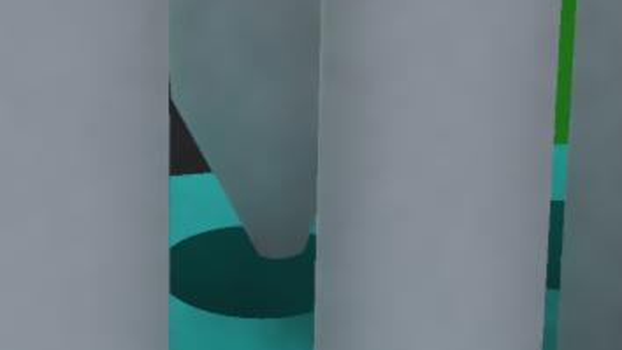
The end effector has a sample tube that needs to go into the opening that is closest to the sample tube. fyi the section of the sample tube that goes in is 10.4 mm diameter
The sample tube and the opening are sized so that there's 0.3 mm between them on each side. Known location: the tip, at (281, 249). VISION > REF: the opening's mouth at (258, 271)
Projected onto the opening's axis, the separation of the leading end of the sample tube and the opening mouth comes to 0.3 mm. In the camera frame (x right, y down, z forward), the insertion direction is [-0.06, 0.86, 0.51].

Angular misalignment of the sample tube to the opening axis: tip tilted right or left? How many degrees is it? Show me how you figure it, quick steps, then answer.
Tip at (281, 249)
10 mm back along its center line: (266, 77)
If it were straight, that would be at (283, 83)
The difference has a component of 17.1 px left
At about 18.67 px/mm, that's 17.1 / 18.67 = 0.9 mm
Its tail end leans asin(0.9 / 10) = 5° that way, so its tip points right
So: Right, 5°
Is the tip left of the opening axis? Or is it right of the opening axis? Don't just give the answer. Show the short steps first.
Tip at (281, 249), opening at (258, 271)
Gap along the axis ≈ 0.3 mm
Pushed straight in, it lands at (280, 254)
Its miss has a component of 22.7 px right
Scale that way ≈ 18.31 px/mm
Offset = 22.7 / 18.31 = 1.2 mm
So: Right
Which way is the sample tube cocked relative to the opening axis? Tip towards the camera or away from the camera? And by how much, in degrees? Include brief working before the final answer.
If it were straight, the sample tube would be seen about 63° from end-on
It's seen about 68° from end-on
Its tail end leans 68 - 63 = 5° away from the camera, so its tip points towards the camera
So: Towards, 5°
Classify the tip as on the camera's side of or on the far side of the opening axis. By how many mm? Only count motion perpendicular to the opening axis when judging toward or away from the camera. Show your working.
Tip at (281, 249), opening at (258, 271)
Gap along the axis ≈ 0.3 mm
Pushed straight in, it lands at (280, 254)
Its miss has a component of 16.6 px away from the camera
Scale that way ≈ 8.46 px/mm
Offset = 16.6 / 8.46 = 2.0 mm
So: Far side, 2.0 mm
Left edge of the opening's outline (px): (157, 269)
